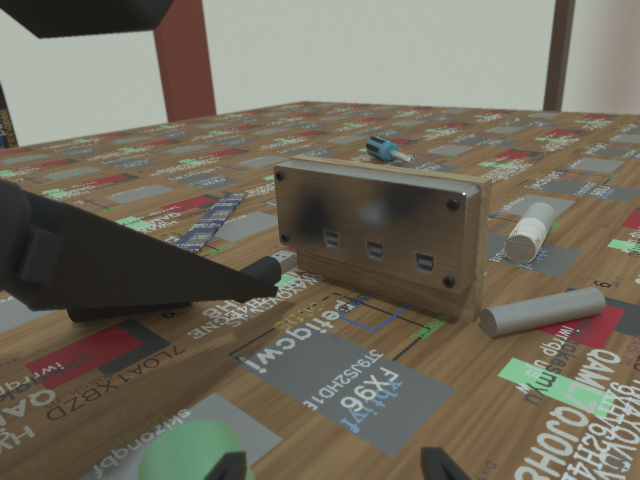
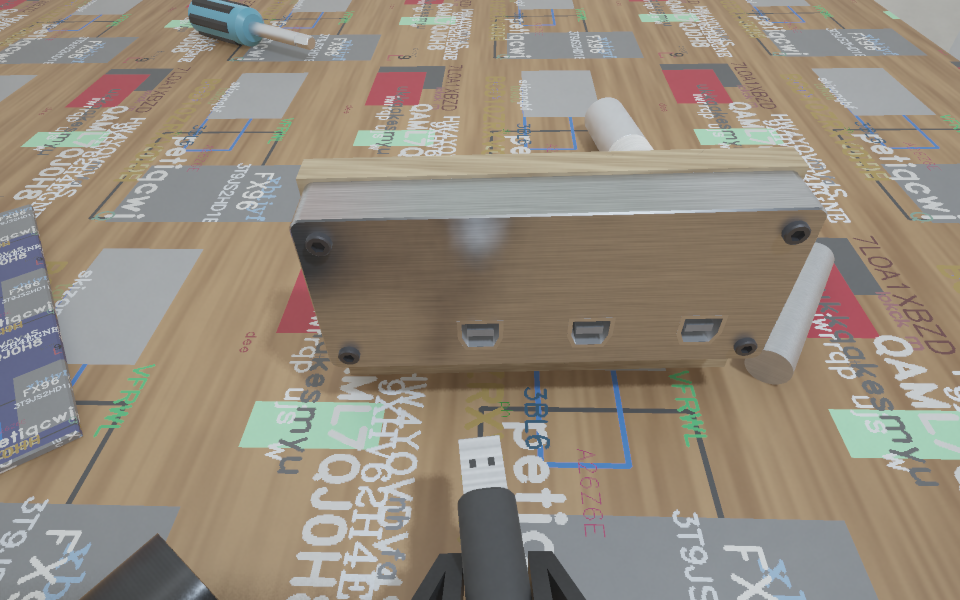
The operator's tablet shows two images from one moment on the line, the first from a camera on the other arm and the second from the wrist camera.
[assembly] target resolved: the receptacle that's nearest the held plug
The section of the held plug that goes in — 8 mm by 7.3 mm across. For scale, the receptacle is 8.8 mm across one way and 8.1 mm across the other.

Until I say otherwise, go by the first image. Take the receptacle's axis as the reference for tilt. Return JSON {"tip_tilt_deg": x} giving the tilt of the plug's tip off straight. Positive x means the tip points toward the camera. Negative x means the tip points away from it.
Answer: {"tip_tilt_deg": -5}
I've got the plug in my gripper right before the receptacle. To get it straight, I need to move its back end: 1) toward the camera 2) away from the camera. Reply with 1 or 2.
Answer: 2
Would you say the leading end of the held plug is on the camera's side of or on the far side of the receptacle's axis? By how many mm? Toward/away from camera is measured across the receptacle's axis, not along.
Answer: 0.1 mm to the far side
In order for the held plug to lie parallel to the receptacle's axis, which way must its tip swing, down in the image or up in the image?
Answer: down
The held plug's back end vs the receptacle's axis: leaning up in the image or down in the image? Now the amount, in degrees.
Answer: 3 degrees down
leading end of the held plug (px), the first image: (288, 258)
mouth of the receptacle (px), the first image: (331, 239)
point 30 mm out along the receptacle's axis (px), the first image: (291, 260)
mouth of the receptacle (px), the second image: (480, 335)
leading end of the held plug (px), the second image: (479, 446)
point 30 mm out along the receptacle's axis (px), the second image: (482, 445)
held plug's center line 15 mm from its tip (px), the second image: (488, 518)
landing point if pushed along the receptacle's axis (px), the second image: (478, 333)
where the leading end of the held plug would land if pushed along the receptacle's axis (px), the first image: (330, 238)
